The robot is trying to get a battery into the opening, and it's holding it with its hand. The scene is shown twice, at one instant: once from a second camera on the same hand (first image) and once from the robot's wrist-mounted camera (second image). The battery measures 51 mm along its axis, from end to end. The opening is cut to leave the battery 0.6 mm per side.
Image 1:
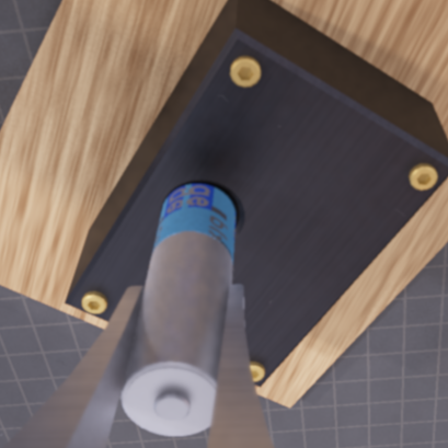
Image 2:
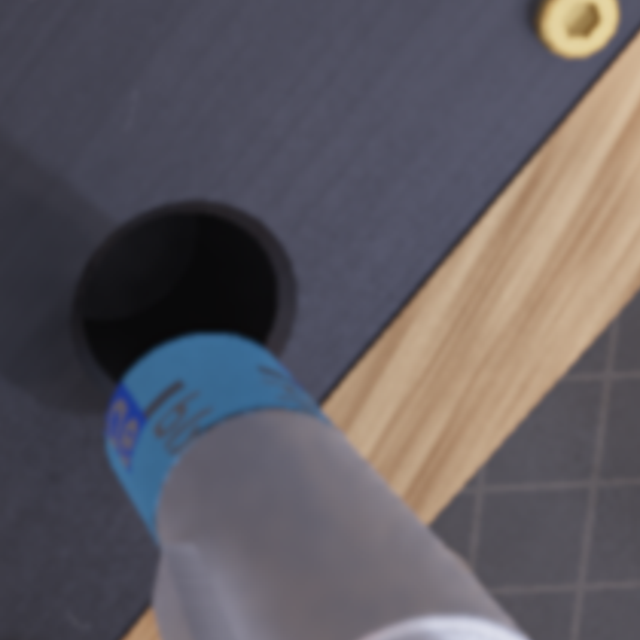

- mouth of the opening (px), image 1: [202, 216]
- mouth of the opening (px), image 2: [183, 311]
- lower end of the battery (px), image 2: [199, 422]
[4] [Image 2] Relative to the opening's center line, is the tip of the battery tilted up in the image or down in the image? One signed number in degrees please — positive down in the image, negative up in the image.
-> -3
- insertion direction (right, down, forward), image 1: [-0.02, -0.58, 0.81]
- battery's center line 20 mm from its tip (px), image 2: [273, 524]
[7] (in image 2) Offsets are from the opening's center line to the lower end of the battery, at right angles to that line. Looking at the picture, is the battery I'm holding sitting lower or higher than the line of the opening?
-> lower
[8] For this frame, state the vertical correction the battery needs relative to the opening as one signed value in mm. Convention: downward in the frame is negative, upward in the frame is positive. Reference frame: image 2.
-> +6.4 mm
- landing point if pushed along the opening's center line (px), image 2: [170, 388]
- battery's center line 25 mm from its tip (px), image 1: [188, 292]
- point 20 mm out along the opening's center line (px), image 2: [253, 382]
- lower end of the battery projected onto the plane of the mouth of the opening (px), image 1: [202, 190]
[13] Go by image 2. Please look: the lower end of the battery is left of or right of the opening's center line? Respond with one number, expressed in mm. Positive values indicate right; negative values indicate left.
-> -0.3
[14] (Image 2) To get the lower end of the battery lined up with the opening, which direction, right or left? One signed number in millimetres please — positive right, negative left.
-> 0.3
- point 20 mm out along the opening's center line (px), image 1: [196, 275]
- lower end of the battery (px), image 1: [199, 215]
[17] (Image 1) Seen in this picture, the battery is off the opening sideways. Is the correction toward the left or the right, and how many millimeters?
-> Toward the right, 0.8 mm
